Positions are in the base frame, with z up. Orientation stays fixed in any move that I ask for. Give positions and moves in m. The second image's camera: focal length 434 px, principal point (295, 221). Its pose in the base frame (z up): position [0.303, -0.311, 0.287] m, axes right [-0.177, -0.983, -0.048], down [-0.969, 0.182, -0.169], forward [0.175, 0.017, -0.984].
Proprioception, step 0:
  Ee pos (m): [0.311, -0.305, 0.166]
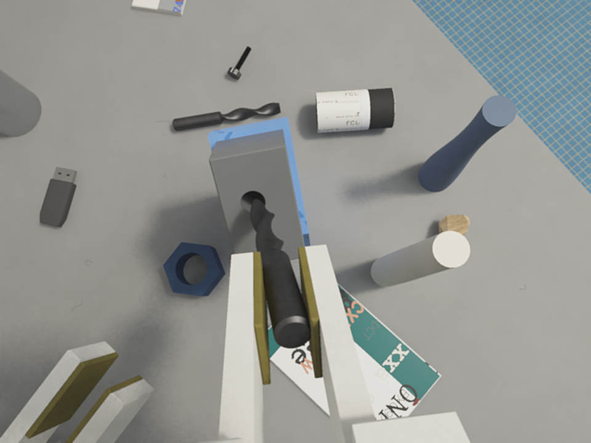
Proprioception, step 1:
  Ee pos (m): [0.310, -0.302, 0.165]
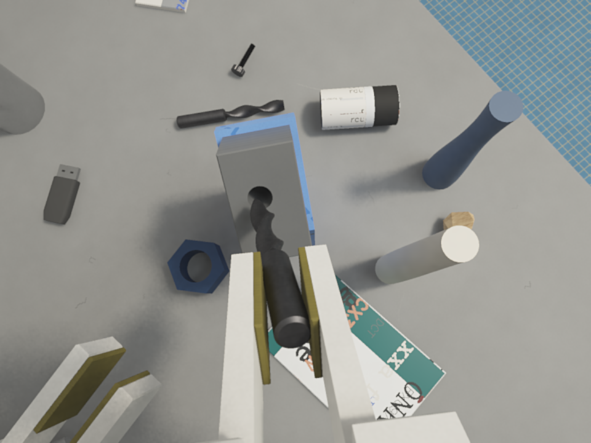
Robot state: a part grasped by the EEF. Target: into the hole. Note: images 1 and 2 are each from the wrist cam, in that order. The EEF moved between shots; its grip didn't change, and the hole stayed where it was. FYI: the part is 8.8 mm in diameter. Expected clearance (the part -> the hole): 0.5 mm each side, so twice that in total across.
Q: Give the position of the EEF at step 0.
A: [0.311, -0.305, 0.166]
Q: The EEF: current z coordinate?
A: 0.165 m
